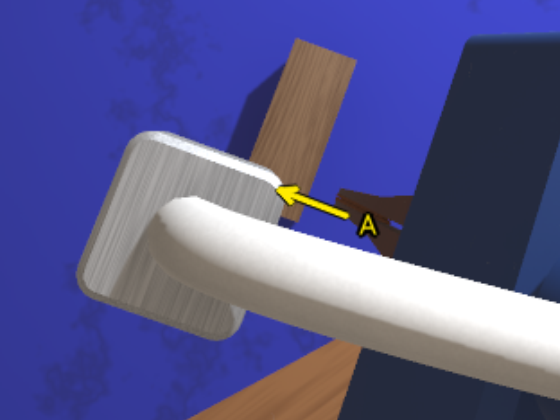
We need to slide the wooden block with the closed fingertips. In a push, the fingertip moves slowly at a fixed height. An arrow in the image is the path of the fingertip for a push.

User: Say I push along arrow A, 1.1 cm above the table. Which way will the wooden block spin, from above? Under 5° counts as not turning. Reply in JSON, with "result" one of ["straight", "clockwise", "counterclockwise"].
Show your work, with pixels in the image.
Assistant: The push goes from (346, 215) to (280, 190).
In the image, it goes mostly left.
The center of mass is at (298, 129).
The push's line passes below the center of mass.
Pushing left, below the center of mass, turns it clockwise.
Answer: {"result": "clockwise"}
